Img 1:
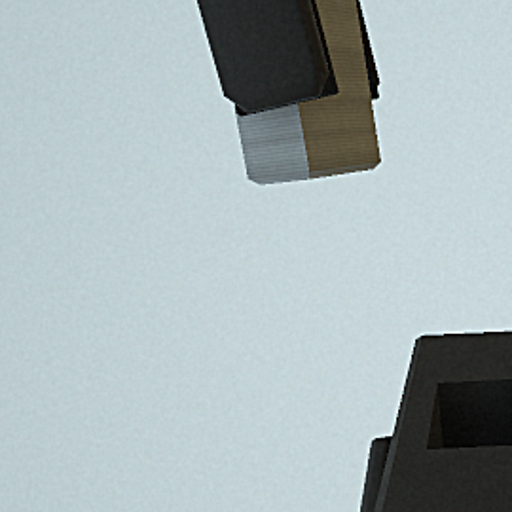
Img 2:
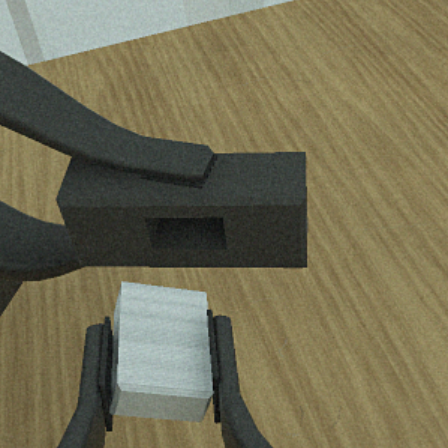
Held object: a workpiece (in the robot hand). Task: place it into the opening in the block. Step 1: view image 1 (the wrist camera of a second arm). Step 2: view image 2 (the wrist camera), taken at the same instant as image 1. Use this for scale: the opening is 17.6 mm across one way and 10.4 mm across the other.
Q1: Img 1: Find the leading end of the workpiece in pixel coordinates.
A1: (319, 176)
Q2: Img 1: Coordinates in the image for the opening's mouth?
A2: (473, 411)
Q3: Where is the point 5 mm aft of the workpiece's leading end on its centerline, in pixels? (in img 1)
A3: (311, 132)
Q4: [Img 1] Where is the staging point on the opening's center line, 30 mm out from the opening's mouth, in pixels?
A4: (456, 178)
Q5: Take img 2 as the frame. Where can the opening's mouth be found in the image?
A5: (186, 233)
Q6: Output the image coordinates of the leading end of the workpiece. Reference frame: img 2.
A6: (159, 298)
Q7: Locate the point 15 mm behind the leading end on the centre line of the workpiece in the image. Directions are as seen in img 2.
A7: (160, 366)
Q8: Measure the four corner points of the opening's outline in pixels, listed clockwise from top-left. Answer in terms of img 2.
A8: (144, 217), (222, 217), (227, 249), (152, 249)
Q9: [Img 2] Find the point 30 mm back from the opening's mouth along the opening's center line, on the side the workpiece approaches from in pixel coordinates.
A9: (166, 346)
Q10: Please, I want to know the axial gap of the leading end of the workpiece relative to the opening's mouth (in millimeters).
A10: 30.5
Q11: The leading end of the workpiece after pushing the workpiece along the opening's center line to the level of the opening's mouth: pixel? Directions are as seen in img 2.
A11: (182, 182)
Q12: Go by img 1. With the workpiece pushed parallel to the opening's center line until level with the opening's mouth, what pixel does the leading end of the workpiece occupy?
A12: (350, 412)
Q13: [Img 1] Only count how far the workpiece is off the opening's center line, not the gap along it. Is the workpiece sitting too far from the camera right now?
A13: Yes
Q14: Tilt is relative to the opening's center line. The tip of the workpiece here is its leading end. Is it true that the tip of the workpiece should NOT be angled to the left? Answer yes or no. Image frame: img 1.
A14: no
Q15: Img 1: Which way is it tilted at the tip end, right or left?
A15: right
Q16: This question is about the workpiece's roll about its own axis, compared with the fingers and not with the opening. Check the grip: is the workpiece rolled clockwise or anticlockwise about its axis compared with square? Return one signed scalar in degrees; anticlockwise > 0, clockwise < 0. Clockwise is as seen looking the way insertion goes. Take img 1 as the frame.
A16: -16
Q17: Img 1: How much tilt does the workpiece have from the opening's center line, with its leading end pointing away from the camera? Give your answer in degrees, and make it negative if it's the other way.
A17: -11
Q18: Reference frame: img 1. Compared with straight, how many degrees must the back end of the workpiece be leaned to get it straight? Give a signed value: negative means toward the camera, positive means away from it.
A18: -11°
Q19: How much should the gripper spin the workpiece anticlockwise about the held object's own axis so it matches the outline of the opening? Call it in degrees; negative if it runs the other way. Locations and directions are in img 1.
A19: +21
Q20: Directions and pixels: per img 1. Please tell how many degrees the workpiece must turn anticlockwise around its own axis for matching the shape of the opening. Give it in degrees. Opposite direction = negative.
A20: +21
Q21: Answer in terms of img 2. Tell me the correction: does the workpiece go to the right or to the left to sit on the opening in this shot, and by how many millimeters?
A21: To the right, 2.9 millimeters
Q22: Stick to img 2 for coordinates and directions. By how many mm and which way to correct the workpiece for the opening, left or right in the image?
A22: 2.9 mm right
